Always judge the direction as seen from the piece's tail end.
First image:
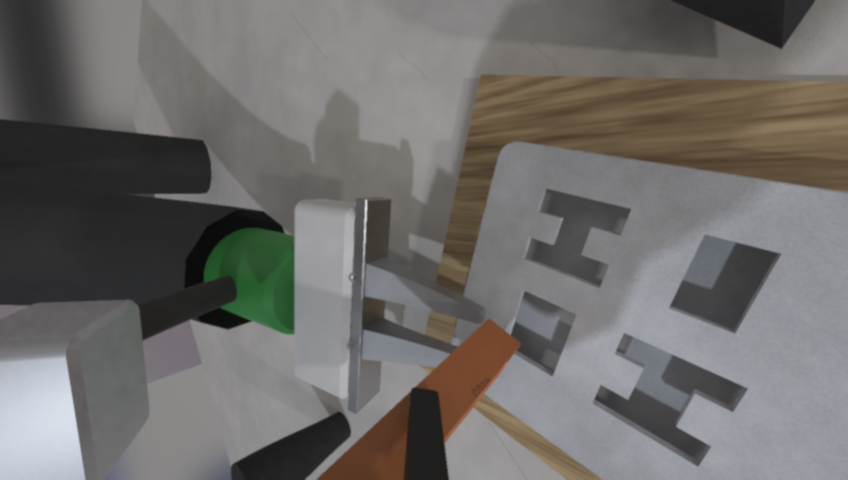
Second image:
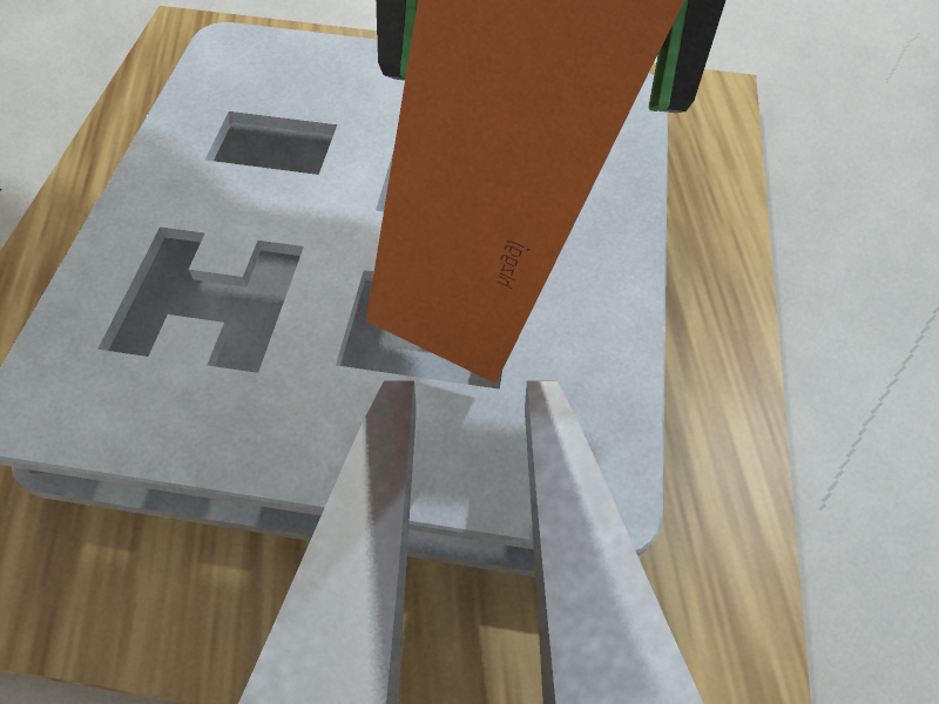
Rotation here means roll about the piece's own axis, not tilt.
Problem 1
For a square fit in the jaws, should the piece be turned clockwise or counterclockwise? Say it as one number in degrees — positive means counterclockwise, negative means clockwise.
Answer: 14
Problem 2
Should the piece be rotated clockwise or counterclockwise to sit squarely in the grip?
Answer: counterclockwise
